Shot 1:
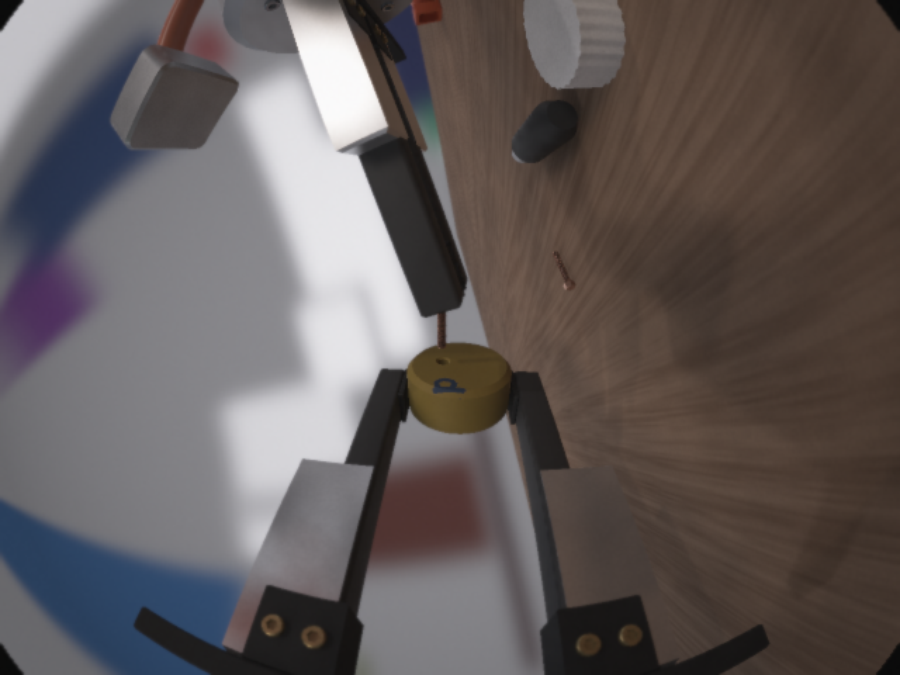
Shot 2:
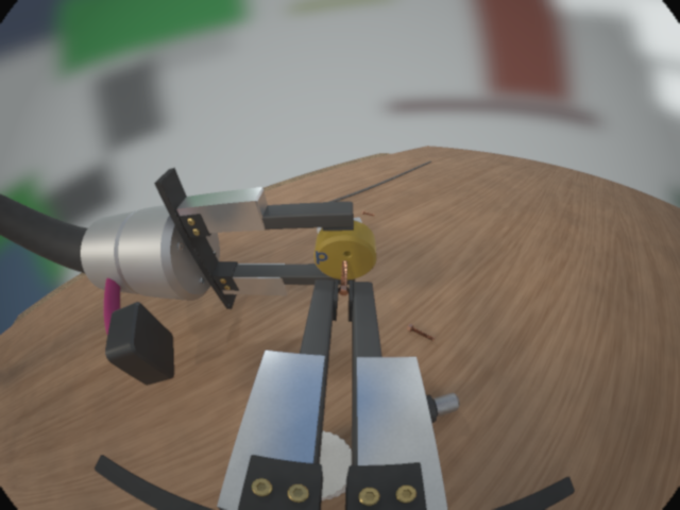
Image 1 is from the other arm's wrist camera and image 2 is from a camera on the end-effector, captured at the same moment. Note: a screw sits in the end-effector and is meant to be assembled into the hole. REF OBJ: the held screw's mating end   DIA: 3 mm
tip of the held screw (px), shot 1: (441, 346)
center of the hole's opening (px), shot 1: (443, 360)
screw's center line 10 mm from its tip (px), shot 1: (441, 319)
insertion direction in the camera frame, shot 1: [0.00, 0.90, 0.43]
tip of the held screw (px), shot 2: (344, 262)
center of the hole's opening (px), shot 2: (347, 254)
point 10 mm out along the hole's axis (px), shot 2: (347, 268)
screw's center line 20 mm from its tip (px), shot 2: (343, 292)
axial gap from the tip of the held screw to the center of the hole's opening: 6.1 mm
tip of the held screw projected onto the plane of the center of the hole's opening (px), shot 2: (345, 254)
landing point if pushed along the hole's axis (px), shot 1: (441, 362)

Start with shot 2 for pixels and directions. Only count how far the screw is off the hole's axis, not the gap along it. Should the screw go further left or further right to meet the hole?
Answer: right

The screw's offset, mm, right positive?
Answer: -1.3 mm

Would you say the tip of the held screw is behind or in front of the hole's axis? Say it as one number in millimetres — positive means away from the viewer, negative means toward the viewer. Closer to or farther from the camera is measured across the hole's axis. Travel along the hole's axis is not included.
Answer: -0.3
